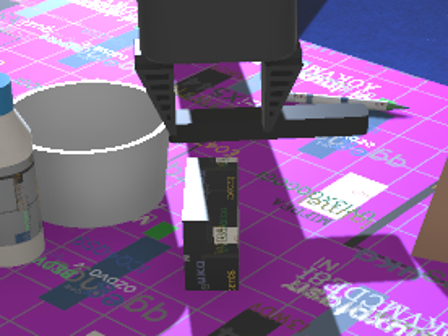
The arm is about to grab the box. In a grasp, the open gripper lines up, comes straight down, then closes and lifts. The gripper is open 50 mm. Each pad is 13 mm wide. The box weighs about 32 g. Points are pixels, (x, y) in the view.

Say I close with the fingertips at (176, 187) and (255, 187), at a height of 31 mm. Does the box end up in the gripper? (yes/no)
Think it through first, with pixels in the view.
Way in: clear.
The fingers overlap it by 18 mm from their tips.
Width at the pads: 31 mm
Once gripped, the pads press on it head-on.
Weight: about 32 g
Center of mass: (212, 222), 36 mm horizontally from the middle of where it's gripped
The pads can hold that.
Answer: yes
